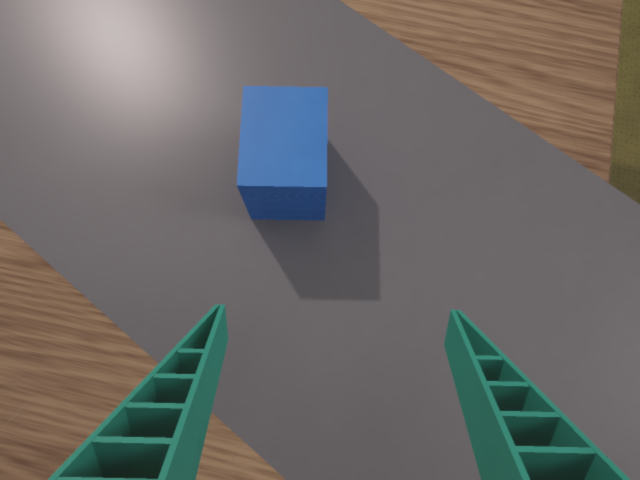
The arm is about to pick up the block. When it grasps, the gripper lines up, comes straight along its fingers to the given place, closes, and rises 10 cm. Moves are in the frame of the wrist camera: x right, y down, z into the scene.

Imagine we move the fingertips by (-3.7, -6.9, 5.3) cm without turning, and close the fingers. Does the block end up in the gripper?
Yes
